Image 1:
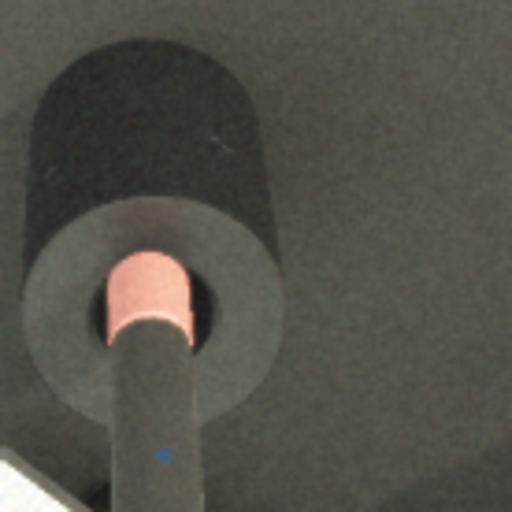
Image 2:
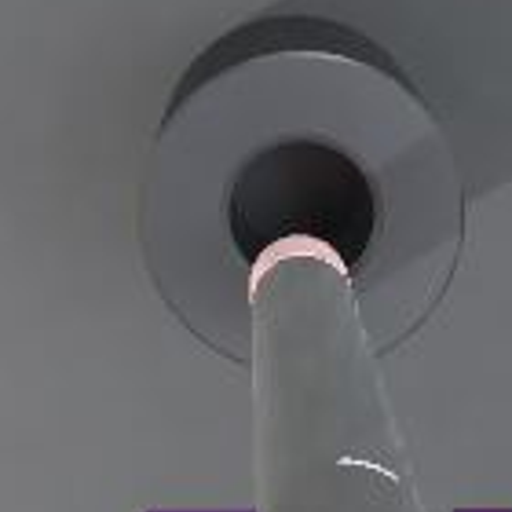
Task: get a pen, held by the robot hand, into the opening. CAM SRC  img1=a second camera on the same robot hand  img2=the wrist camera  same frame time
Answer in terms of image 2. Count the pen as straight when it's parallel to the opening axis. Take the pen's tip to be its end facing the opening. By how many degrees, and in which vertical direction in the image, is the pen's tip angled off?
3° down
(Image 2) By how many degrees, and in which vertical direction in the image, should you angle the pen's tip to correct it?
3° up
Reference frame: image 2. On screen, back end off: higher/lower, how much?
Higher, 3°
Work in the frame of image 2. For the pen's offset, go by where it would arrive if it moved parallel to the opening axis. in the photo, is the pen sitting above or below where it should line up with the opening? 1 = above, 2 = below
2
